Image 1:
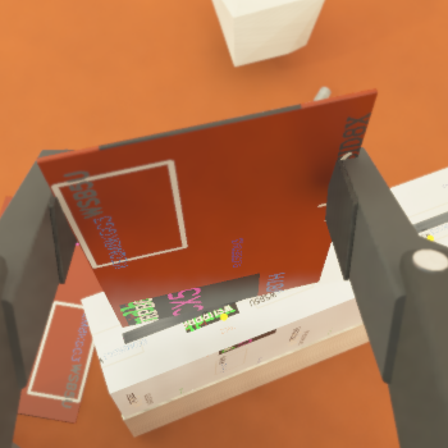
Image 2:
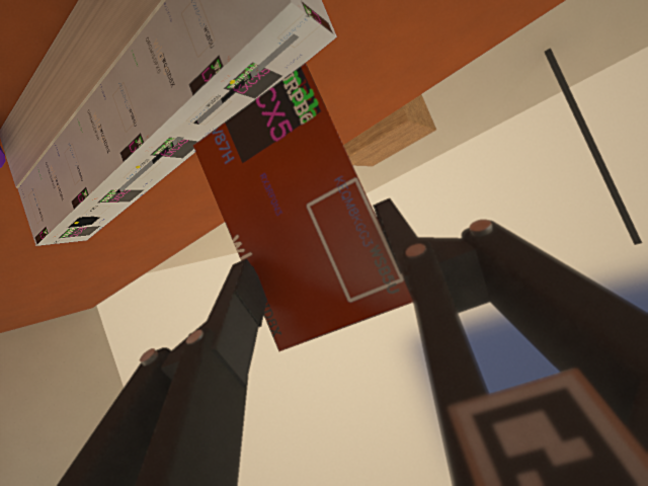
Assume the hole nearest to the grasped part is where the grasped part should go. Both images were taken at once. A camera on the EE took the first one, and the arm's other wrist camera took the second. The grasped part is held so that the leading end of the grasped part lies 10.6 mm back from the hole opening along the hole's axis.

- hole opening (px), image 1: (218, 303)
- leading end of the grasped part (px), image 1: (221, 303)
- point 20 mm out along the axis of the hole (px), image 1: (219, 278)
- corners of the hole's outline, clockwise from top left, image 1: (121, 333), (305, 264), (310, 274), (125, 344)
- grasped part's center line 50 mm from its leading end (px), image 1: (216, 223)
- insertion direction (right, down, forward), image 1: [-0.02, 0.50, 0.87]
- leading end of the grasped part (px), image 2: (245, 107)
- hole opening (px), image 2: (240, 84)
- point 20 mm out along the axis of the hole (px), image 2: (259, 132)
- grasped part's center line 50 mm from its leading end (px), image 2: (299, 232)
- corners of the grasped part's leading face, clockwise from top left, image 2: (195, 143), (301, 64), (302, 65), (196, 143)
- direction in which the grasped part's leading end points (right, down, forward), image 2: [-0.40, -0.91, 0.09]
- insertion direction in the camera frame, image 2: [-0.36, -0.93, 0.08]
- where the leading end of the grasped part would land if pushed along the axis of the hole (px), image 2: (234, 81)
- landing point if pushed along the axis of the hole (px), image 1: (220, 315)

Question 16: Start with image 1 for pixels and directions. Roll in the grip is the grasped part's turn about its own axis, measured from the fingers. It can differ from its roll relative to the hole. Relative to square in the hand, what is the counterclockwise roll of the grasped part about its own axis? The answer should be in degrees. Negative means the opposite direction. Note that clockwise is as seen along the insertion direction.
+12

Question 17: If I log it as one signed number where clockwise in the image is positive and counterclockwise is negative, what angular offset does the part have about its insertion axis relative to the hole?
9°

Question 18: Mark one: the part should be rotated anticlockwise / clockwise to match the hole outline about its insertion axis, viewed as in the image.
anticlockwise

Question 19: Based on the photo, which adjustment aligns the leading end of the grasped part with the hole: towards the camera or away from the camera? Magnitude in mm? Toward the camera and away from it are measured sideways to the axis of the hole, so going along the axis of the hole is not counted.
away, 3.5 mm

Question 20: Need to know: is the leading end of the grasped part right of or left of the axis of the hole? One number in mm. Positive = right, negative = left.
+1.0

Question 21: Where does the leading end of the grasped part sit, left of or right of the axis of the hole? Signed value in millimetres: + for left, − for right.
-1.0

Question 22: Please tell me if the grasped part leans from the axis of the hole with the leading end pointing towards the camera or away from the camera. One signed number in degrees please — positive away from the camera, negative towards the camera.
0

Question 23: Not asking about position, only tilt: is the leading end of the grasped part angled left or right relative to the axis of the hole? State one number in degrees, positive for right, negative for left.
+2

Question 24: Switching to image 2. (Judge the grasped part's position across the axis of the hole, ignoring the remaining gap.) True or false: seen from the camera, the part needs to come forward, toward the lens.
False

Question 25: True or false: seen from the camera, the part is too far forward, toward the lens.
True
